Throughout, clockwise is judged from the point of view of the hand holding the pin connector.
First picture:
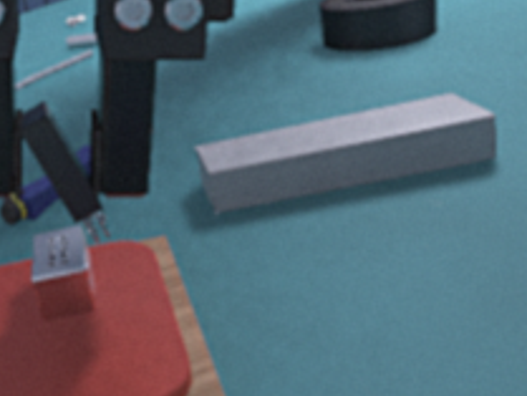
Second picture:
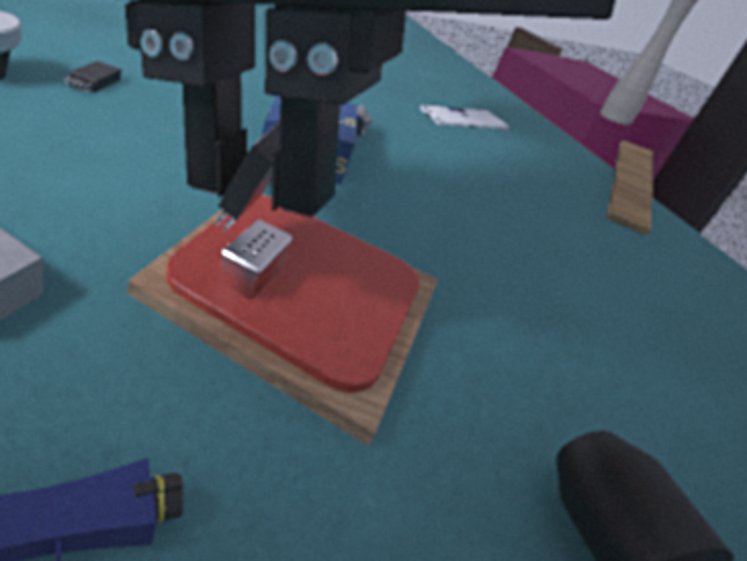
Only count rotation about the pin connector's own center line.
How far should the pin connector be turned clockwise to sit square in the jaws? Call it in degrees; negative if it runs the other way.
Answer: 3
